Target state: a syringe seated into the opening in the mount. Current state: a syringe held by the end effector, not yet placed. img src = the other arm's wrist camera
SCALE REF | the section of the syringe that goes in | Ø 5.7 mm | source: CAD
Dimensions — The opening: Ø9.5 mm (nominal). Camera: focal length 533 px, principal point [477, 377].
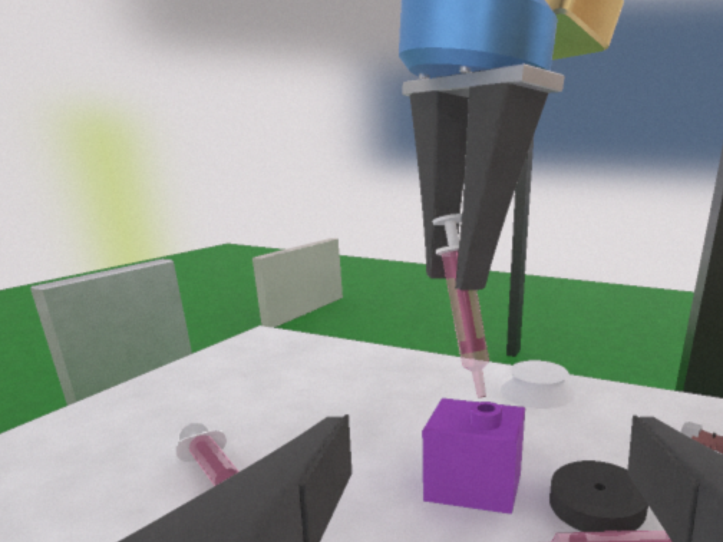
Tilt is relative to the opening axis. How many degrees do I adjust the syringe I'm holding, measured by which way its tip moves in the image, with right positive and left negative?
-12°

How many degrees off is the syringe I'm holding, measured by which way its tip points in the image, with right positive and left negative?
12°

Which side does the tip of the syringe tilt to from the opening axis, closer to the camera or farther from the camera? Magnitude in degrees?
Closer, 18°

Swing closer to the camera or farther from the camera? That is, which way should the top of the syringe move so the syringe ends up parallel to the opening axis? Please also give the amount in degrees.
Closer, 18°

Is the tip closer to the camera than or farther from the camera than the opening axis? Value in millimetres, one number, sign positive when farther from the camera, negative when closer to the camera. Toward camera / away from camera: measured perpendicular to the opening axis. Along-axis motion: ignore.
-0.5
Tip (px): [481, 397]
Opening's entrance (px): [486, 408]
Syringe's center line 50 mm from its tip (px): [464, 298]
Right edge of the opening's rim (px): [495, 408]
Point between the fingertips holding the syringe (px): [454, 283]
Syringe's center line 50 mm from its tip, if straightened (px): [485, 300]
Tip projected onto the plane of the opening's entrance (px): [481, 408]
